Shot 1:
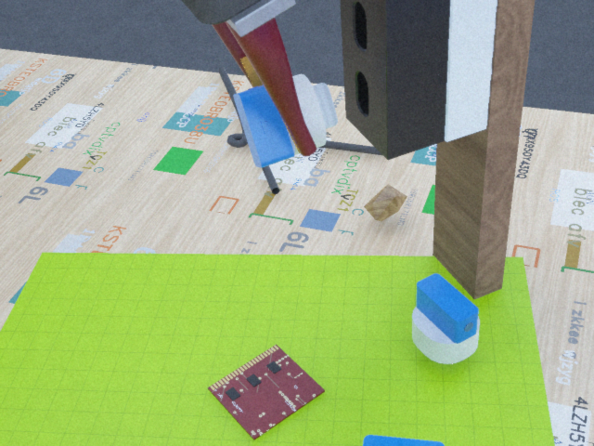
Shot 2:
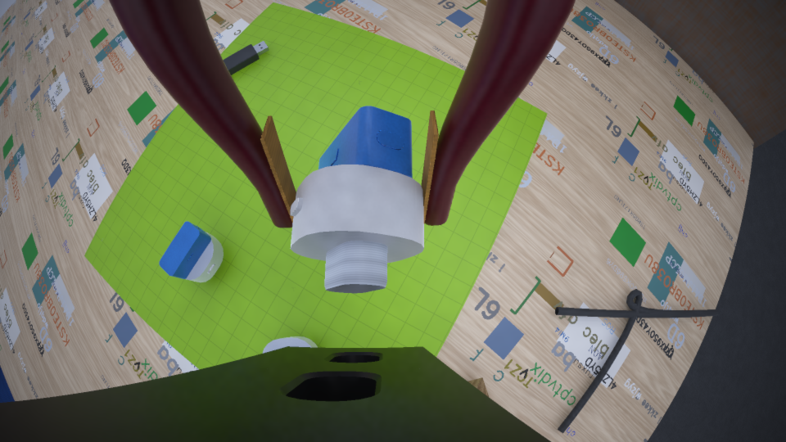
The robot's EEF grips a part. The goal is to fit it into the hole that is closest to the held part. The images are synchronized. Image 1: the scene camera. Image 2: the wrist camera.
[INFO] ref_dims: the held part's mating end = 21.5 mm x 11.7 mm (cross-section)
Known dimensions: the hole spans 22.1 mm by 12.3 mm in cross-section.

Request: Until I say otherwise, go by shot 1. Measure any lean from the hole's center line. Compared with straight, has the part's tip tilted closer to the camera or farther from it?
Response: Closer to the camera.

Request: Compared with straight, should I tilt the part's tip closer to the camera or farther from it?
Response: Farther from the camera.
